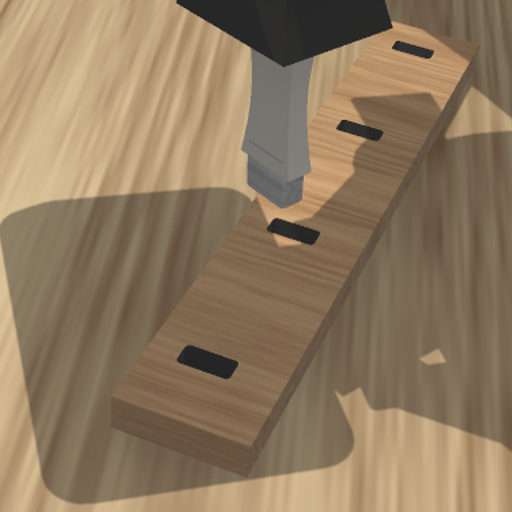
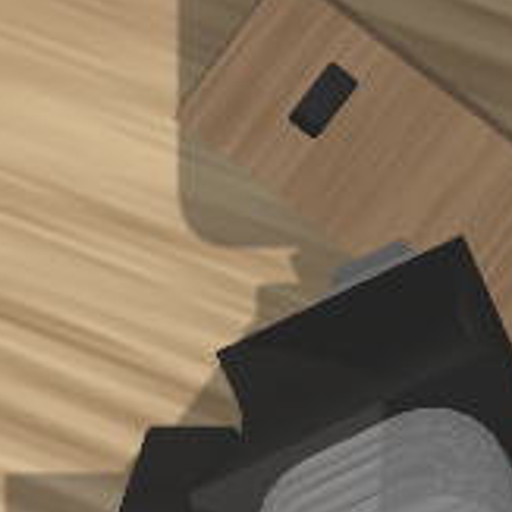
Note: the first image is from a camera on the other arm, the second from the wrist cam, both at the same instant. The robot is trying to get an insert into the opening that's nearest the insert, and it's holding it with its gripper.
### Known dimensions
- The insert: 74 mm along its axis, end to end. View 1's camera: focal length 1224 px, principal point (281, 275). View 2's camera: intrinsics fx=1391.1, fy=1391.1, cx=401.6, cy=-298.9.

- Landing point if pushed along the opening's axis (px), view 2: (378, 182)
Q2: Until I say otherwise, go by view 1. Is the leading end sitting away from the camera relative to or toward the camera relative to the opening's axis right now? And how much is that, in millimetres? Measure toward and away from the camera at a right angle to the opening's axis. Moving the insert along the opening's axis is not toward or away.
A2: 12 mm away
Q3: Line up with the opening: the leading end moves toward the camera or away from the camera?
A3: Toward
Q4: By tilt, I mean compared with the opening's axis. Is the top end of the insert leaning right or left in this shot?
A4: Left.
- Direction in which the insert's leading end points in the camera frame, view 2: [-0.05, 0.04, 1.00]
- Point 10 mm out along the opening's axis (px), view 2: (319, 120)
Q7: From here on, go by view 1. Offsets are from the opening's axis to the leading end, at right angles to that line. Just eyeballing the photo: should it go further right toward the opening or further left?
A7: It should go further left.
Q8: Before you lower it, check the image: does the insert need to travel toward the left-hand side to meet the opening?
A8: Yes
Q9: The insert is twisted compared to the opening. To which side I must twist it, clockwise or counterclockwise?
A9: Counterclockwise
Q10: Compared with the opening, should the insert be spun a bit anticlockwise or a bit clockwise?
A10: anticlockwise
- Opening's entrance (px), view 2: (323, 100)
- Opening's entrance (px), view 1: (207, 361)
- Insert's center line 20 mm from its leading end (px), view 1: (279, 94)
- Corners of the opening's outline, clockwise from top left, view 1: (187, 343), (240, 362), (228, 380), (174, 361)
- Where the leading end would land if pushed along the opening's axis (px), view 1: (258, 325)
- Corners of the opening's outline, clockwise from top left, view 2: (331, 59), (360, 82), (315, 141), (286, 118)
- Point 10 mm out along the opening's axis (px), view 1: (210, 322)
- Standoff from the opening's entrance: 32 mm
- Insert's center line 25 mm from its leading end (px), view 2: (382, 356)
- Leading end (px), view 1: (274, 192)
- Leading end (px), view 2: (374, 271)
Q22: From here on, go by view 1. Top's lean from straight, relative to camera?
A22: 2° away from the camera.
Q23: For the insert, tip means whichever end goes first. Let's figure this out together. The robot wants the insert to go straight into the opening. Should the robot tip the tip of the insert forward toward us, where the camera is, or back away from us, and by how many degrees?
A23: Back away from us, 2 degrees.
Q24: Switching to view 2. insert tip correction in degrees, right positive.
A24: 3
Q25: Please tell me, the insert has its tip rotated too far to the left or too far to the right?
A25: Too far to the left.
